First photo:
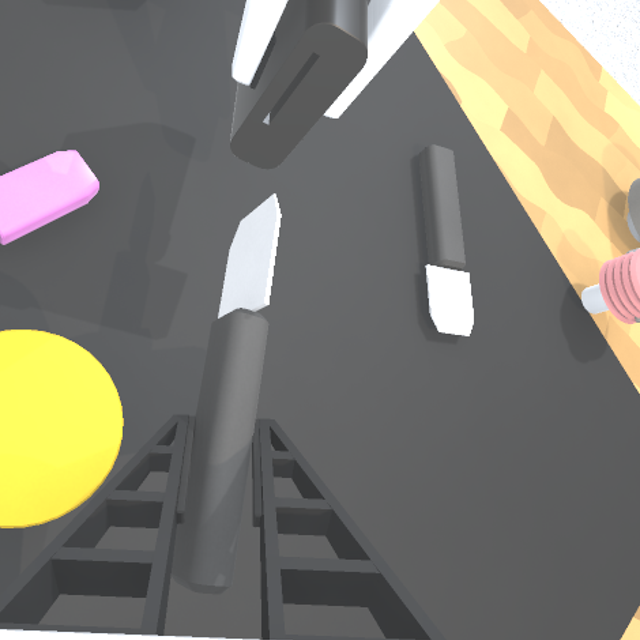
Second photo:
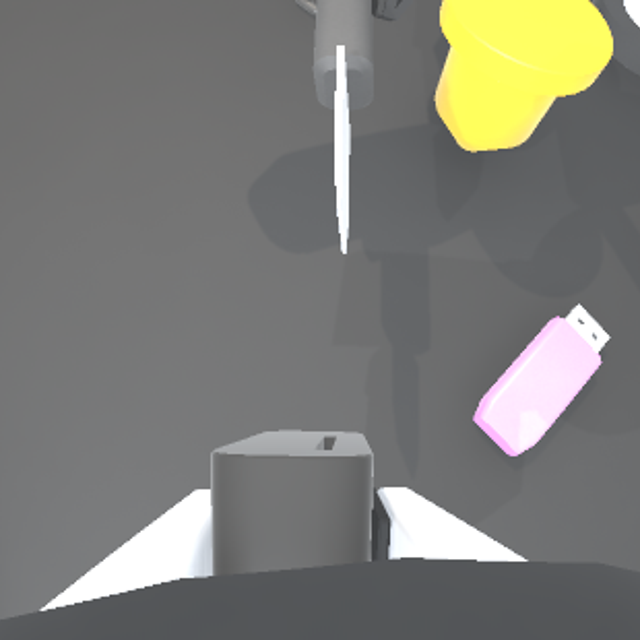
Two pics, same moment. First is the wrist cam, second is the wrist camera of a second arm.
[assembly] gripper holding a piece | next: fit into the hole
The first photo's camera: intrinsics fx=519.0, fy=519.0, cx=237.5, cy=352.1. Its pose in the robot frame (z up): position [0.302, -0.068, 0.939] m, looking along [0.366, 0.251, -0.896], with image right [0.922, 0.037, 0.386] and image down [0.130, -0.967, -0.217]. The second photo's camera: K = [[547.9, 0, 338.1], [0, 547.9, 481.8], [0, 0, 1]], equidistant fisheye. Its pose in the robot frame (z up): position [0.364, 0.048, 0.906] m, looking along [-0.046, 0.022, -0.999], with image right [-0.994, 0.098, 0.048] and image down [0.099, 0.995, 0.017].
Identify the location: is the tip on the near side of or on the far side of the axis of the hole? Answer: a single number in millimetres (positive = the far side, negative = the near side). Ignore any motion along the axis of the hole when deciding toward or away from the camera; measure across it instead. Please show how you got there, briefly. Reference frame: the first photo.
The first photo: tip at (257, 208), hole at (289, 91)
The second photo: tip at (341, 232), hole at (327, 442)
Let g be the gap along the axis, d the offset away from the first photo's camera, and s the offset to the right in the first photo
s ≈ -6.3 mm
In the first photo it looks 29.8 mm out along the axis: 0.63 g + 0.77 d + 0.02 s = 29.8
In the second photo it looks 36.3 mm out along the axis: 1.0 g + 0.06 d - 0.03 s = 36.3
Solving: g = 35.5 mm, d = 9.8 mm
Answer: 9.8

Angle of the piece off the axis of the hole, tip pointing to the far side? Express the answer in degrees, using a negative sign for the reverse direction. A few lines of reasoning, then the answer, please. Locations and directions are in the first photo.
Tip at (257, 208)
50 mm back along its center line: (230, 379)
If it were straight, that would be at (241, 372)
The difference has a component of 9.2 px to the far side
At about 1.45 px/mm, that's 9.2 / 1.45 = 6.3 mm
Its back end leans asin(6.3 / 50) = 7° that way, so its tip points to the near side
Answer: -7

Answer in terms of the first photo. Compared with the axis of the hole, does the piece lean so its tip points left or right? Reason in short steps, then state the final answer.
Tip at (257, 208)
50 mm back along its center line: (230, 379)
If it were straight, that would be at (241, 372)
The difference has a component of 11.2 px left
At about 4.01 px/mm, that's 11.2 / 4.01 = 2.8 mm
Its back end leans asin(2.8 / 50) = 3° that way, so its tip points right
Answer: right

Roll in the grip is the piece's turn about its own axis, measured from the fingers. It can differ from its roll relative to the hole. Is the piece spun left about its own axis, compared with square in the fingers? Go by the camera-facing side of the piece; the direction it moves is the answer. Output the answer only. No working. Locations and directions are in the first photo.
no

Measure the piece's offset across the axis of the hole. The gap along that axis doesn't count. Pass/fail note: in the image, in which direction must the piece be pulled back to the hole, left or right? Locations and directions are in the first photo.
Right
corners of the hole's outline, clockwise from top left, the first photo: (313, 52), (320, 56), (268, 124), (262, 121)
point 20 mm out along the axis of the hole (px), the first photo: (285, 142)
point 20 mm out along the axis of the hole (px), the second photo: (330, 308)
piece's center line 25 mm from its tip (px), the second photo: (343, 120)
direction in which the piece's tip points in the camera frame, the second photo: [-0.02, 1.00, 0.00]
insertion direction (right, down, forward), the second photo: [-0.02, 0.99, 0.14]
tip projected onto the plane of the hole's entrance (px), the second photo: (337, 437)
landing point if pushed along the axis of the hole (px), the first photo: (266, 116)

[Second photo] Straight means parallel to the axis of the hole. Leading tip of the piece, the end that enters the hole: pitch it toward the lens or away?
Away

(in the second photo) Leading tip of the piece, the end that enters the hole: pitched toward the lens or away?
Toward the lens
